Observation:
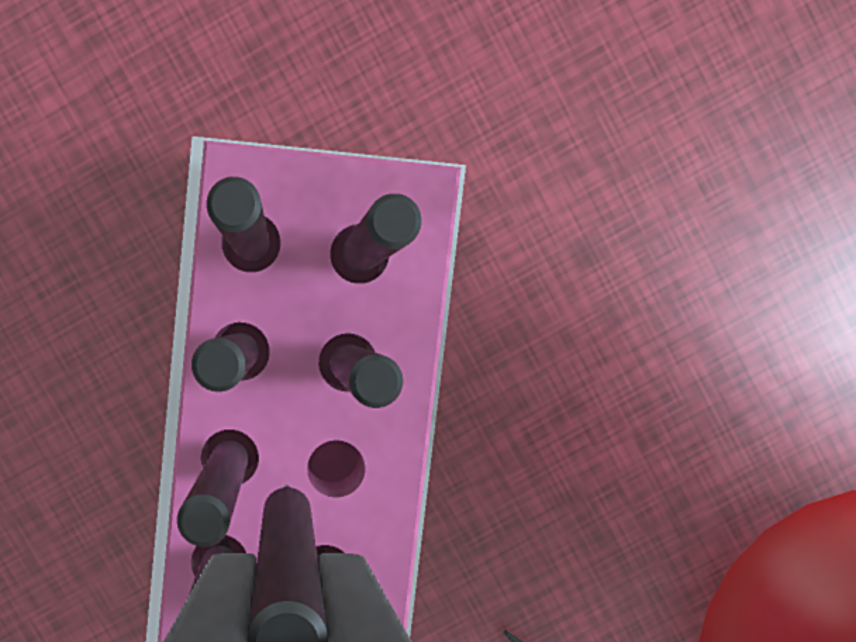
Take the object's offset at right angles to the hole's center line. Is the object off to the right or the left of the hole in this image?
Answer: The left

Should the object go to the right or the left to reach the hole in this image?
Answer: The right

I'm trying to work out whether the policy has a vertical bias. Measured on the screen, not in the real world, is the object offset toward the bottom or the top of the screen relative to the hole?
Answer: Top

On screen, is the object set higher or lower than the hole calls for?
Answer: higher

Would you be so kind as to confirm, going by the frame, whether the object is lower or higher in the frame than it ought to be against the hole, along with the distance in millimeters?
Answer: Higher, 0.7 mm
